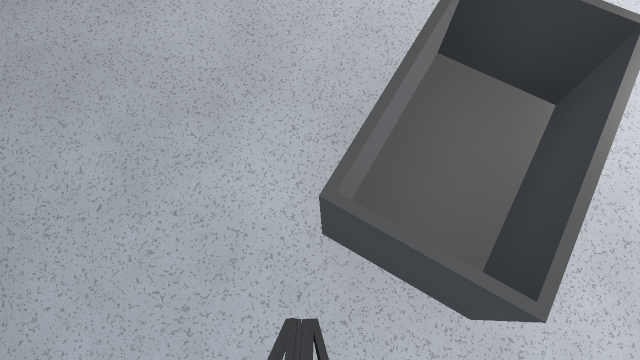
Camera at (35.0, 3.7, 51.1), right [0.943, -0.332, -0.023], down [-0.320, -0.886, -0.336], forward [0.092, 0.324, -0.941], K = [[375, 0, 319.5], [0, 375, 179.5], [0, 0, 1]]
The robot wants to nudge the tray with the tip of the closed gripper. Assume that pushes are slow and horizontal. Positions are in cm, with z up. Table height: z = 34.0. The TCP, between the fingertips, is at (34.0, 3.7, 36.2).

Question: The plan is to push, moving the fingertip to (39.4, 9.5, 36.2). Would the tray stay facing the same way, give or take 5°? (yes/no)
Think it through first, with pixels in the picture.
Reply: The push goes from (302, 323) to (377, 144).
In the picture, it goes mostly up.
The center of mass is at (465, 145).
The push's line passes left of the center of mass.
Pushing up, left of the center of mass, turns it clockwise.
Answer: no
